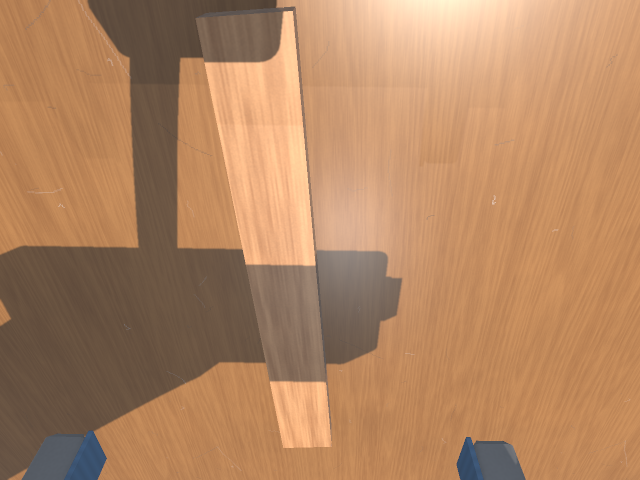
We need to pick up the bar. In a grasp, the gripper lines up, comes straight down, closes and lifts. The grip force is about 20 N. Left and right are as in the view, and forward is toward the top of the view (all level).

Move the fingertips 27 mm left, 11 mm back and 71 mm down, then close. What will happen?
It's held firmly, and lifts cleanly.
